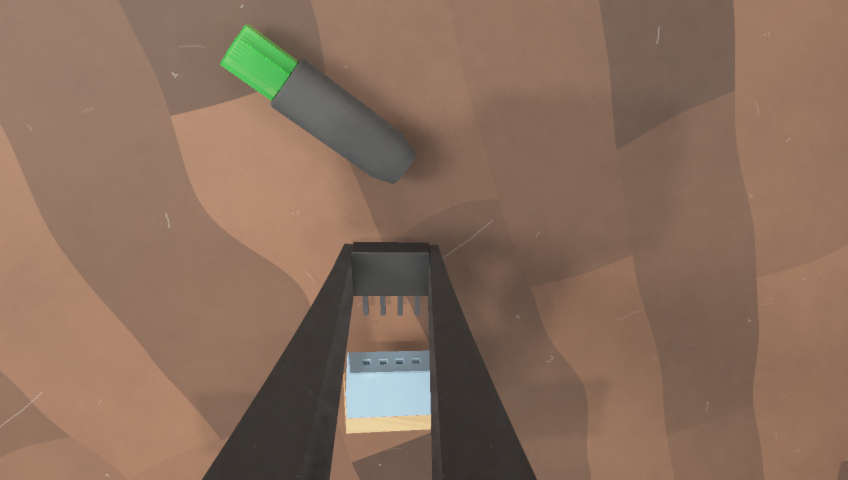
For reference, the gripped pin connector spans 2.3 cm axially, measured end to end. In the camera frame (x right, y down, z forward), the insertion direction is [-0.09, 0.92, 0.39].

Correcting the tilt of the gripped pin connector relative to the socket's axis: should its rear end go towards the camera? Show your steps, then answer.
If it were straight, the gripped pin connector would be seen about 59° from end-on
It's seen about 52° from end-on
Its rear end leans 59 - 52 = 7° towards the camera, so its leading end points away from the camera
Final answer: No
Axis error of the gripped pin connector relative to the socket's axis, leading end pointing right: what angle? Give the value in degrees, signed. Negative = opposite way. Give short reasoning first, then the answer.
Leading end at (391, 313)
20 mm back along its center line: (390, 256)
If it were straight, that would be at (396, 253)
The difference has a component of 5.3 px left
At about 3.55 px/mm, that's 5.3 / 3.55 = 1.5 mm
Its rear end leans asin(1.5 / 20) = 4° that way, so its leading end points right
Final answer: 4
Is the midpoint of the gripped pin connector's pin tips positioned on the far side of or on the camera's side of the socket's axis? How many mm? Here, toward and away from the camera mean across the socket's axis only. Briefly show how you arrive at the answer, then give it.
Leading end at (391, 313), socket at (391, 361)
Gap along the axis ≈ 15.9 mm
Pushed straight in, it lands at (388, 358)
Its miss has a component of 3.0 px away from the camera
Scale that way ≈ 1.92 px/mm
Offset = 3.0 / 1.92 = 1.6 mm
Final answer: 1.6 mm to the far side
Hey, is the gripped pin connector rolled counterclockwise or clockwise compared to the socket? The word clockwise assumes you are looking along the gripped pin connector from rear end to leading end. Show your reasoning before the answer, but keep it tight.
Across its leading end, its midline runs from (363, 313) to (419, 313)
Matched to the socket, that would run from (363, 316) to (419, 311)
So it's rolled about 8° clockwise
Final answer: Clockwise
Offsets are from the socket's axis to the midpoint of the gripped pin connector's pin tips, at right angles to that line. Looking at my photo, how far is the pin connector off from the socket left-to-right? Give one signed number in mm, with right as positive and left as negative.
-1.1 mm
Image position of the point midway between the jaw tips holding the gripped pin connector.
(391, 262)
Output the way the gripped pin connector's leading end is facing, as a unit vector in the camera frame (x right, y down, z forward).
[-0.02, 0.86, 0.50]
